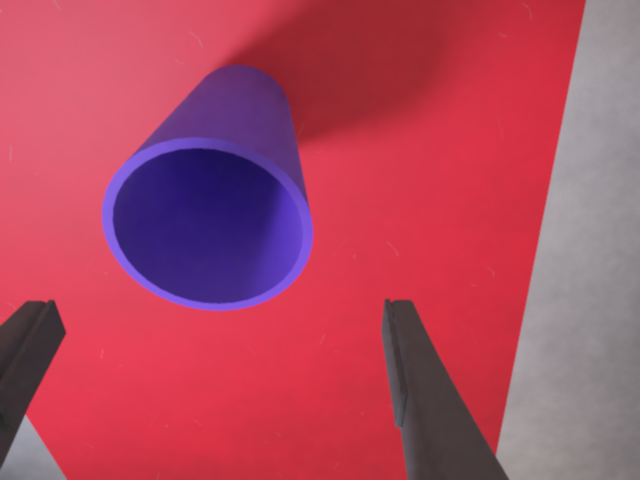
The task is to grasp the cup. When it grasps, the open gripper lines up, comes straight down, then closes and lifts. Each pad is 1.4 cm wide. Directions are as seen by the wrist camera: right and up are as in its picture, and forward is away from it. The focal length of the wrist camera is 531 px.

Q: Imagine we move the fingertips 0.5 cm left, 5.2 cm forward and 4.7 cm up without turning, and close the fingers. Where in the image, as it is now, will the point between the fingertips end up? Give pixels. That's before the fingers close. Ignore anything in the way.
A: [233, 178]

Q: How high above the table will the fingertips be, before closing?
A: 6.9 cm

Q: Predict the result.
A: It's held firmly, and lifts cleanly.

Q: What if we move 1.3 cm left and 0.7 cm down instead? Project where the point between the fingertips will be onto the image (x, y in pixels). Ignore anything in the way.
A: [178, 338]

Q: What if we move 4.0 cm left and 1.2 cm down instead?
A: [90, 357]
